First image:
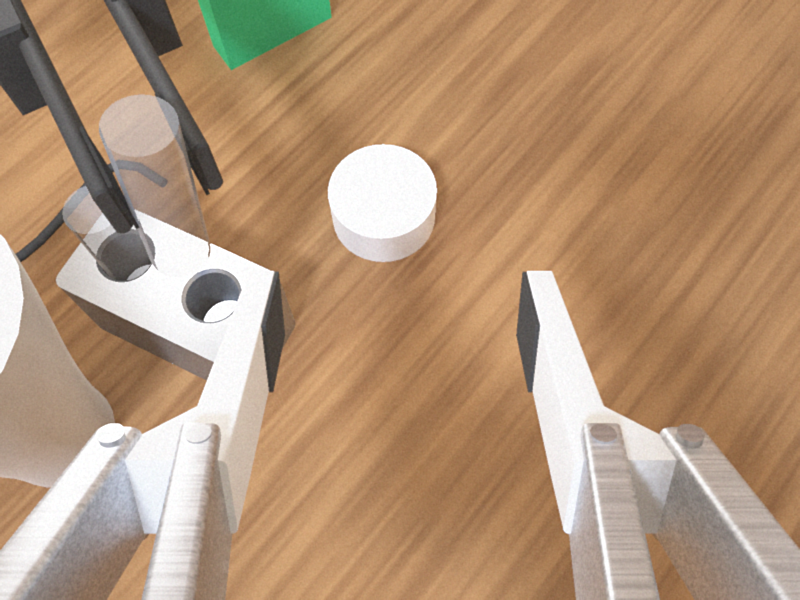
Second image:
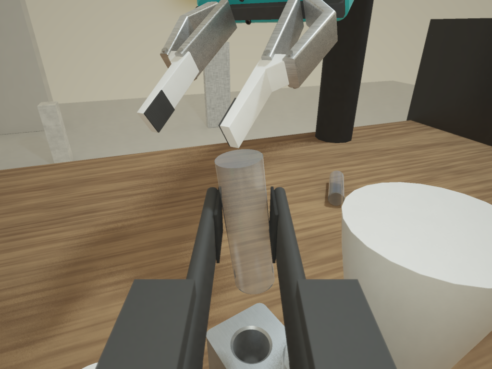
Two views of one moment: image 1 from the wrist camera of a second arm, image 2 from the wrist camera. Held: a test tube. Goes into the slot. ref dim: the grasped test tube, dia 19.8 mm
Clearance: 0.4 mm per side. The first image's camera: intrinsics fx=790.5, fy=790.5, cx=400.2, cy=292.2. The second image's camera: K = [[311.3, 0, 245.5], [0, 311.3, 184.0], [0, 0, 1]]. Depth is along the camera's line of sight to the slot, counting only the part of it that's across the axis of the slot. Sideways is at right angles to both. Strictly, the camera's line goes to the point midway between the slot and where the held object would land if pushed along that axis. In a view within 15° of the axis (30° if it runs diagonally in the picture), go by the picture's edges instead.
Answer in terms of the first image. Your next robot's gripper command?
Tilt the test tube's top 6 degrees left, pivoting on its tip. Move the test tube 1.6 mm right and 3.2 mm to the far side. Then push it straight in.

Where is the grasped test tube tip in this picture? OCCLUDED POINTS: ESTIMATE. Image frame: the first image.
(180, 252)

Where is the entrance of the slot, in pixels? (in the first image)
(211, 295)

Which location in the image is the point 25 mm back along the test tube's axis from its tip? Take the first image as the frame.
(167, 211)

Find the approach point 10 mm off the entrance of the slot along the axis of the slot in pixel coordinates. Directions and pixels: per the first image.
(205, 284)

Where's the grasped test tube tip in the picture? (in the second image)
(254, 280)

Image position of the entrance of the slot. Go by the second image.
(251, 343)

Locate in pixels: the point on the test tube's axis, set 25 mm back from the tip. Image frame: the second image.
(249, 240)

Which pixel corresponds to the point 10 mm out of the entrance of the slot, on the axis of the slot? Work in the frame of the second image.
(251, 331)

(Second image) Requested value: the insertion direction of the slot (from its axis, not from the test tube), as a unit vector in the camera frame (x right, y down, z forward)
[0.00, 0.89, 0.46]

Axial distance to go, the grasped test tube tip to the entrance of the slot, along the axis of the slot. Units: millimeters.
43.5 mm

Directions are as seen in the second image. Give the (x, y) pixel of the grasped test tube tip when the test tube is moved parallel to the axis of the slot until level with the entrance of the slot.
(253, 338)

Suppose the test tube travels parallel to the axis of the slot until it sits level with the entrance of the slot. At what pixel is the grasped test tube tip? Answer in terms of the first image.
(211, 303)
